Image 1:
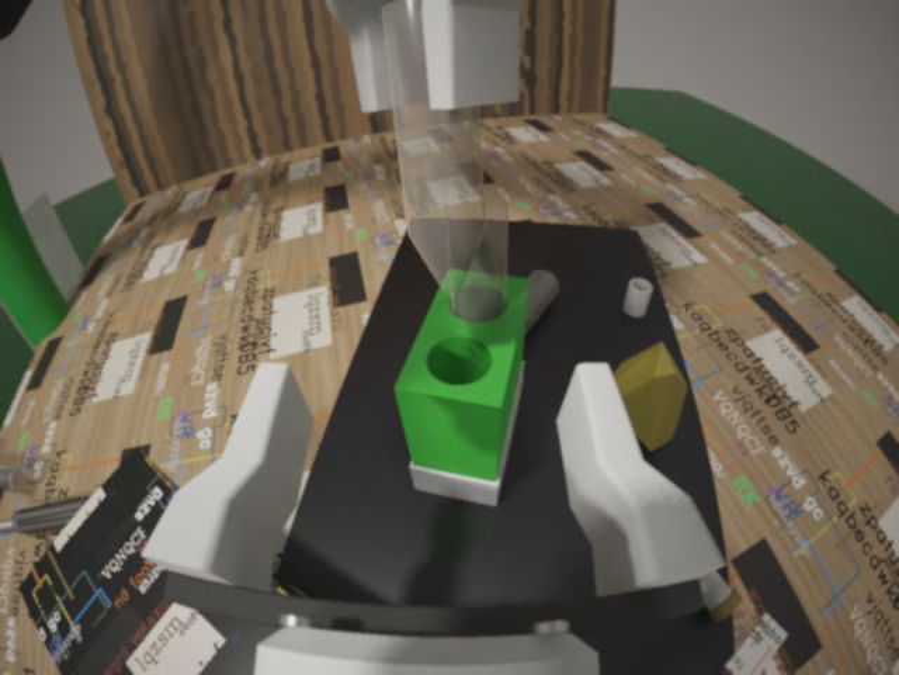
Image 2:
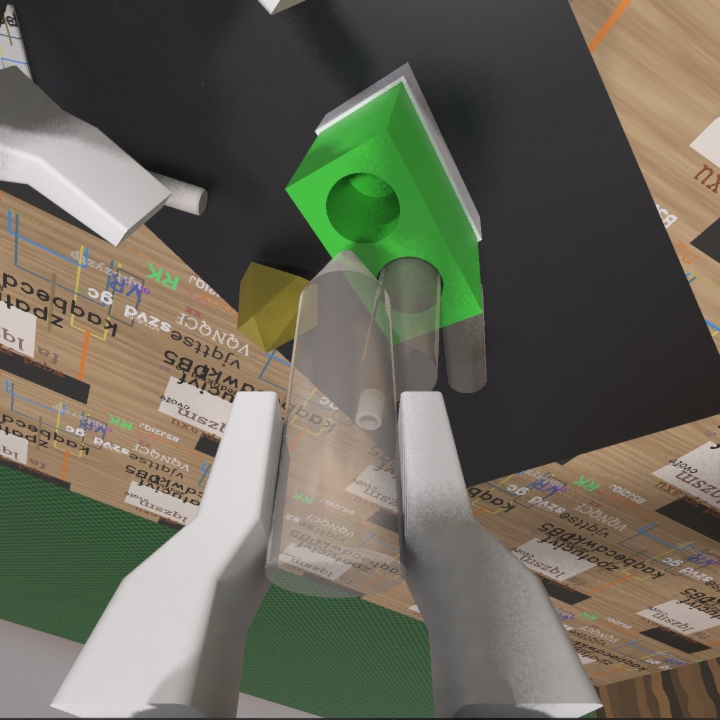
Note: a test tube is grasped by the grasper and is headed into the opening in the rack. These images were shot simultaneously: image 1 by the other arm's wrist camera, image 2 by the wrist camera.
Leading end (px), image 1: [452, 289]
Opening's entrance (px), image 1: [459, 359]
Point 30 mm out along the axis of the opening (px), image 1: [455, 292]
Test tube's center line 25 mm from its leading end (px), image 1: [445, 209]
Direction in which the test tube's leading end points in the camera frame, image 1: [0.08, 0.82, 0.57]
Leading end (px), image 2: [346, 258]
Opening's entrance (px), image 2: [362, 209]
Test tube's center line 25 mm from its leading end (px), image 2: [344, 324]
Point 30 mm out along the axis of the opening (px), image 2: [347, 259]
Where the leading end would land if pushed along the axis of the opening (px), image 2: [362, 206]
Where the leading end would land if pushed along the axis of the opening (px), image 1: [456, 361]
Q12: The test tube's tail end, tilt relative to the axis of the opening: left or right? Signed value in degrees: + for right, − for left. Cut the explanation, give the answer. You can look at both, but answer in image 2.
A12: 9
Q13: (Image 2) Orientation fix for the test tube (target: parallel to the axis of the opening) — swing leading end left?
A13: No
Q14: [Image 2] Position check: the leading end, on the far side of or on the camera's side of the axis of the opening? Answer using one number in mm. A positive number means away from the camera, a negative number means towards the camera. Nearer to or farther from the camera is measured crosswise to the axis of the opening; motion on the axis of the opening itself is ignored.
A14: -1.2
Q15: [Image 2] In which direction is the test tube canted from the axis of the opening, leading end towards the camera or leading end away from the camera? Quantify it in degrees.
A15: 3° towards
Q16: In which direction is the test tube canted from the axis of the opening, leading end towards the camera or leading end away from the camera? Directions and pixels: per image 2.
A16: Towards
